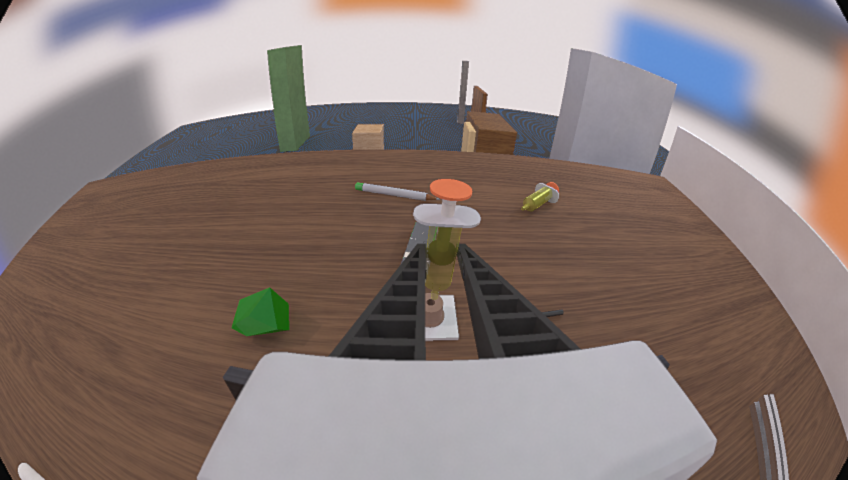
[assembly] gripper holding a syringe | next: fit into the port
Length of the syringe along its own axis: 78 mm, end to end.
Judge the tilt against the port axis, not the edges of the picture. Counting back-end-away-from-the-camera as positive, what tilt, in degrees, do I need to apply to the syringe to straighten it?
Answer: -2 degrees
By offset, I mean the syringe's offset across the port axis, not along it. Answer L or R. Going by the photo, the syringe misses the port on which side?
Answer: R
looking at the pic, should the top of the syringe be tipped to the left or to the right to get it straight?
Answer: left
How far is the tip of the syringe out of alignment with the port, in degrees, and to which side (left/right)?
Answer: 2 degrees, left
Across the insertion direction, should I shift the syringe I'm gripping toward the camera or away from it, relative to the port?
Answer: I should shift it away from the camera.
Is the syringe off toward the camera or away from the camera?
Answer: toward the camera
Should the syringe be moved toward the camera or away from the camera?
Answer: away from the camera
